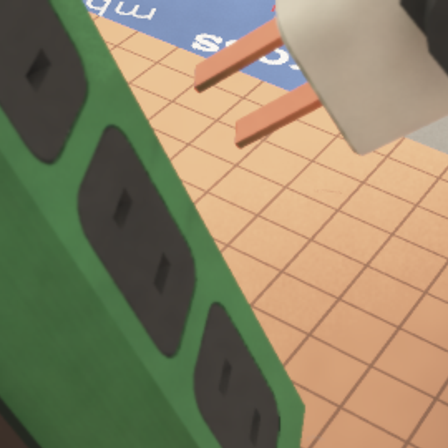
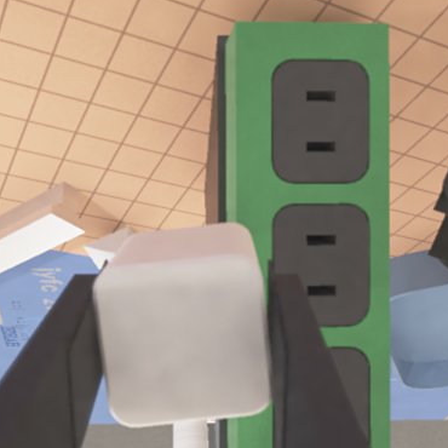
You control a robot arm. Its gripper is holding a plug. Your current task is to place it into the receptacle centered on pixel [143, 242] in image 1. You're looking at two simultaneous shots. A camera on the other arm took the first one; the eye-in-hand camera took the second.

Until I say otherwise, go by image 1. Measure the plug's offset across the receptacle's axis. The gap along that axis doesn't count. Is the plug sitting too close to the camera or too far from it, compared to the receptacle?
Too far

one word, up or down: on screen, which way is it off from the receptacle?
up

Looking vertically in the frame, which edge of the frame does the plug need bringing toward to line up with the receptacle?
The bottom edge

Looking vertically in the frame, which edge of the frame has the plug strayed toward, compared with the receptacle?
The top edge

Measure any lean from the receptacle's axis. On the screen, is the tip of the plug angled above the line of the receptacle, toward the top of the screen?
No
